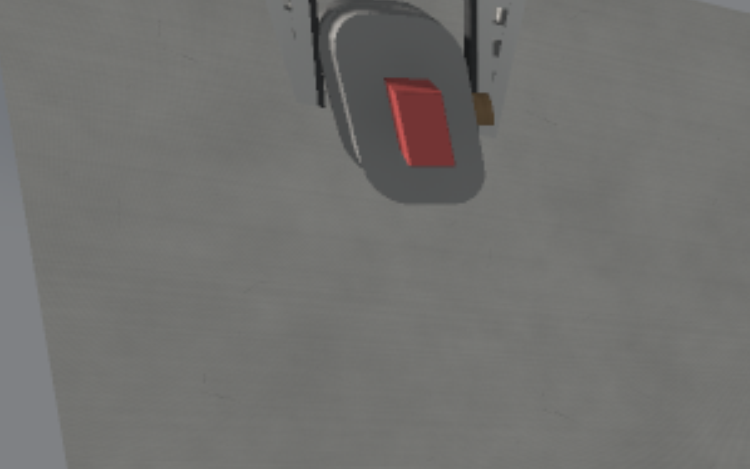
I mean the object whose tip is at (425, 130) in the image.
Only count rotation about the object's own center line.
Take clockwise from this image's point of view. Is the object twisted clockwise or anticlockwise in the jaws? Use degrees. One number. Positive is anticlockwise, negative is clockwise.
+9.1
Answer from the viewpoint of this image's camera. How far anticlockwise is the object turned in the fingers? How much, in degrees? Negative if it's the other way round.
+9.1
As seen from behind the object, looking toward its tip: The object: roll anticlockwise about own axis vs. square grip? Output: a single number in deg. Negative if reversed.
-9.1
